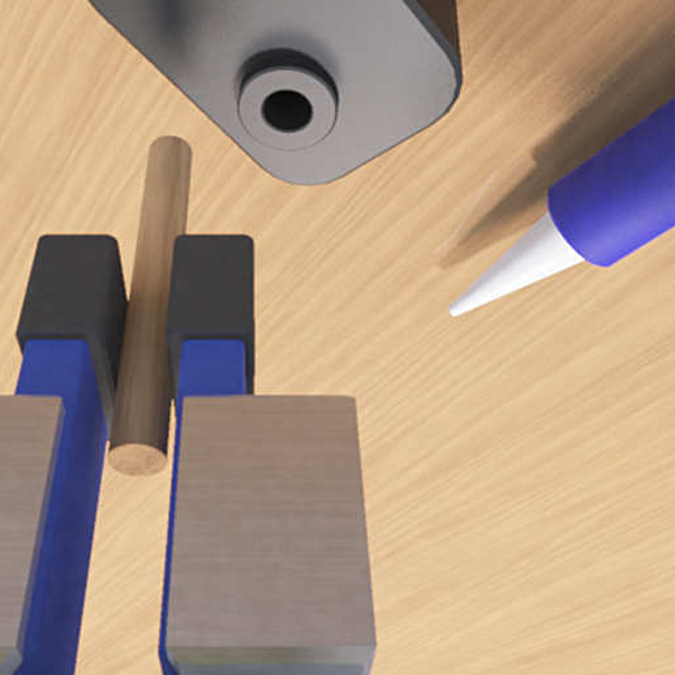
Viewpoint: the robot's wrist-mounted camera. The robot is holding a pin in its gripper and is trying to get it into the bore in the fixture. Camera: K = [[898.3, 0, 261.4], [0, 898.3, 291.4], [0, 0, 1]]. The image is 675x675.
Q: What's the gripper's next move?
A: Swing the pin's rear end 6 degrees left, pivoting on its tip. Shift the pin 15.8 mm right and 6.7 mm closer to the camera. Then slide it straight in.

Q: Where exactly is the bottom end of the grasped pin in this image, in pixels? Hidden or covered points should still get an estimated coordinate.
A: (170, 152)

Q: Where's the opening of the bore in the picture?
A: (287, 111)

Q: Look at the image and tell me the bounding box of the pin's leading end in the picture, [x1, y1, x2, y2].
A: [149, 135, 192, 169]

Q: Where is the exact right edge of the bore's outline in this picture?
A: (311, 116)

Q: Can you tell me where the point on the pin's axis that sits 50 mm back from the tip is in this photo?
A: (139, 435)

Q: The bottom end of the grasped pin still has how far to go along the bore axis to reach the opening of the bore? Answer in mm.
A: 7.0 mm

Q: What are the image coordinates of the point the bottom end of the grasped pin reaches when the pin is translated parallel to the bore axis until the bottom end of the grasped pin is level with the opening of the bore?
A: (178, 124)

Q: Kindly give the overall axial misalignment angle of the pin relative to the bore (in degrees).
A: 6 degrees
